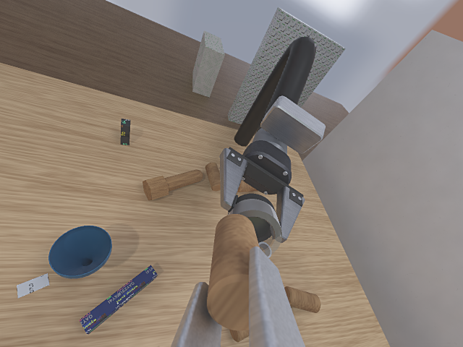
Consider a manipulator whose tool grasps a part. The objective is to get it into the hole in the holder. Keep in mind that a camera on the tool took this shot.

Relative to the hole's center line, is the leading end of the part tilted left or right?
left
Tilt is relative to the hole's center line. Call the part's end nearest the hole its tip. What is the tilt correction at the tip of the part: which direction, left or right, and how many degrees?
Right, 5°
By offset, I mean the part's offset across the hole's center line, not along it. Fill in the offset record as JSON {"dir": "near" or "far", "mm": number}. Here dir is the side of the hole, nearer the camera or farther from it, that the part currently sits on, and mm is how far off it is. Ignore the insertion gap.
{"dir": "near", "mm": 6.3}
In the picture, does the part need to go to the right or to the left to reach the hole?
It needs to go to the right.
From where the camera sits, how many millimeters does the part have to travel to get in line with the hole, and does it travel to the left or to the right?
14.2 mm, to the right
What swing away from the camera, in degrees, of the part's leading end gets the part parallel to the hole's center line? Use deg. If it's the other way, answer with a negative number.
-4
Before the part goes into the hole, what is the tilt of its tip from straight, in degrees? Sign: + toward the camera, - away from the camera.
-4°
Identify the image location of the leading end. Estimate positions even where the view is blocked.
(234, 230)
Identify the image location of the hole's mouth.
(253, 236)
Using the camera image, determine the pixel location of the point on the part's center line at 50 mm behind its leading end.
(238, 279)
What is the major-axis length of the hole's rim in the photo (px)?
41 px
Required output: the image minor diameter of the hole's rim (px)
35 px
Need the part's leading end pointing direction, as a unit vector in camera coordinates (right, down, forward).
[-0.02, -0.21, 0.98]
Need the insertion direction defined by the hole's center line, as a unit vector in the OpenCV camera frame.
[0.06, -0.28, 0.96]
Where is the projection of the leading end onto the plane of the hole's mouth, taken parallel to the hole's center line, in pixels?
(234, 228)
